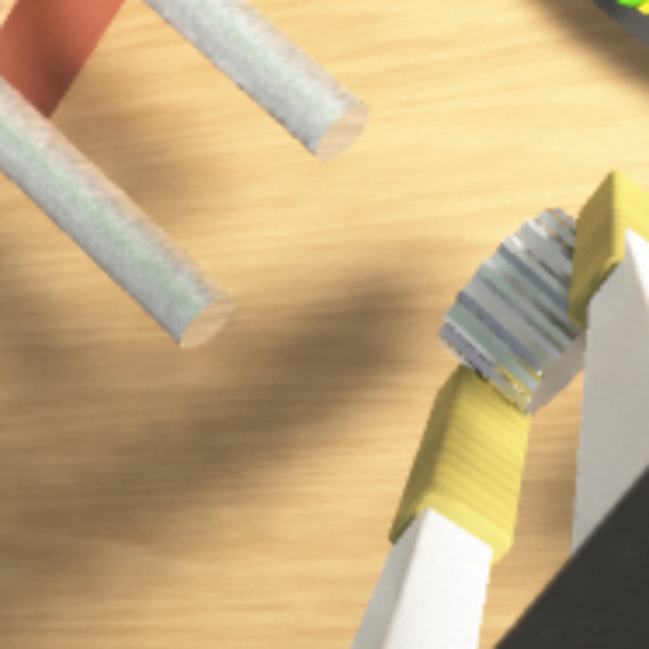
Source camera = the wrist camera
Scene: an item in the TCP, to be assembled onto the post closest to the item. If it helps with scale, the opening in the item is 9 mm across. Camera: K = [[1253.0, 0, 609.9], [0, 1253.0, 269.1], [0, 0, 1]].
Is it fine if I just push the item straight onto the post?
Yes. It's lined up and straight, so push it straight on.
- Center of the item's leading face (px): (501, 275)
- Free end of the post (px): (343, 133)
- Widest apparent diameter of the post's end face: 73 px
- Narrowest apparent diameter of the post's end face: 29 px
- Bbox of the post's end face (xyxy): [316, 104, 369, 161]
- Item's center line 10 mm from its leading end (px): (565, 331)
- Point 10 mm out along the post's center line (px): (403, 186)
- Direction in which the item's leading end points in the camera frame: [-0.74, -0.65, 0.18]
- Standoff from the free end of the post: 26.0 mm
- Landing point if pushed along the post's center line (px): (343, 133)
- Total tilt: 0°
